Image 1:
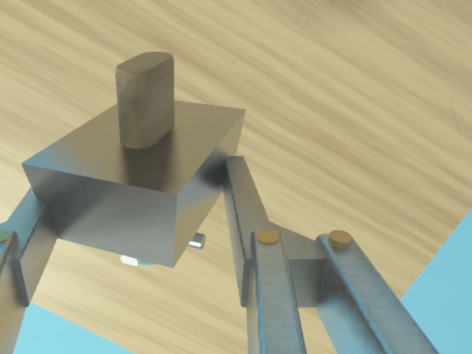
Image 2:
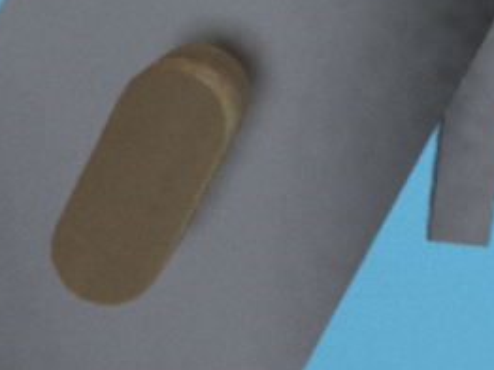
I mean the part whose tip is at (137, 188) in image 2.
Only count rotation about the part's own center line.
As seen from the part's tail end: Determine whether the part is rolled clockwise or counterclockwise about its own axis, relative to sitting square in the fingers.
Counterclockwise
